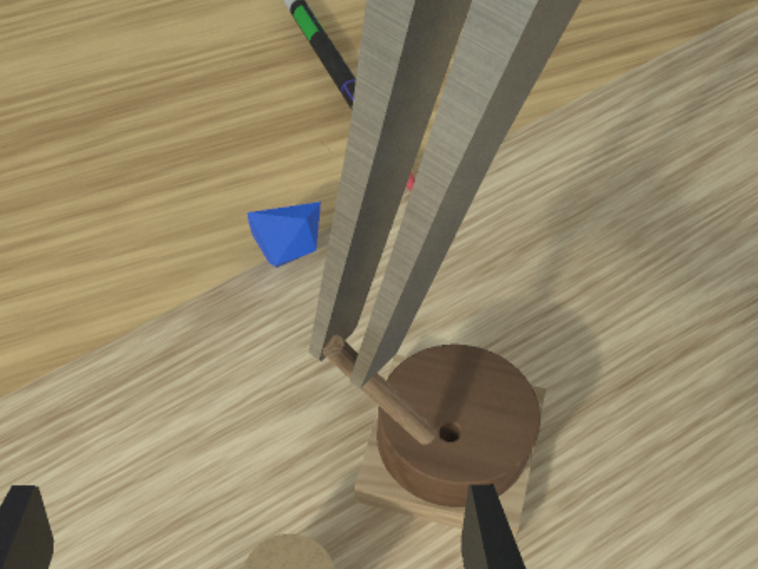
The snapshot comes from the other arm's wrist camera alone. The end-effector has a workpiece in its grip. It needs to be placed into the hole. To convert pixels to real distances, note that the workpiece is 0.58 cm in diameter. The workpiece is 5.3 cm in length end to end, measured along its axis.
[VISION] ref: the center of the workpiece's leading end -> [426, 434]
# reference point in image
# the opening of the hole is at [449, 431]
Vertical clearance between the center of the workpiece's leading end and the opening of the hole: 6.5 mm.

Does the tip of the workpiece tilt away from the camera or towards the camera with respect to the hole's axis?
away
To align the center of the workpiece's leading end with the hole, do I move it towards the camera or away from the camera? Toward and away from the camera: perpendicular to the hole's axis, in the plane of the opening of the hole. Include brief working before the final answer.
Tip at [426, 434], hole at [449, 431]
Gap along the axis ≈ 6.5 mm
Pushed straight in, it lands at [424, 445]
Its miss has a component of 18.5 px towards the camera
Scale that way ≈ 3.05 px/mm
Offset = 18.5 / 3.05 = 6.1 mm
Answer: away
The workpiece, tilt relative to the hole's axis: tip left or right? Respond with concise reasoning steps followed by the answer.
Tip at [426, 434]
50 mm back along its center line: [339, 352]
If it were straight, that would be at [444, 333]
The difference has a component of 99.8 px left
At about 4.28 px/mm, that's 99.8 / 4.28 = 23.3 mm
Its back end leans asin(23.3 / 50) = 28° that way, so its tip points right
Answer: right
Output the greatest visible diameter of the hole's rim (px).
21 px
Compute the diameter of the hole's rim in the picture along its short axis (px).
18 px
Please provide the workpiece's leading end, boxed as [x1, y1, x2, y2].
[416, 425, 435, 444]
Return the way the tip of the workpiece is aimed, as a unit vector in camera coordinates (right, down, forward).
[0.51, 0.39, 0.77]
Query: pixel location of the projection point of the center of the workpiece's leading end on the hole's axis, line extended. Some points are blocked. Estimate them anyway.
[452, 420]
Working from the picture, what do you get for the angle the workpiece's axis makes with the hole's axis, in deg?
29°
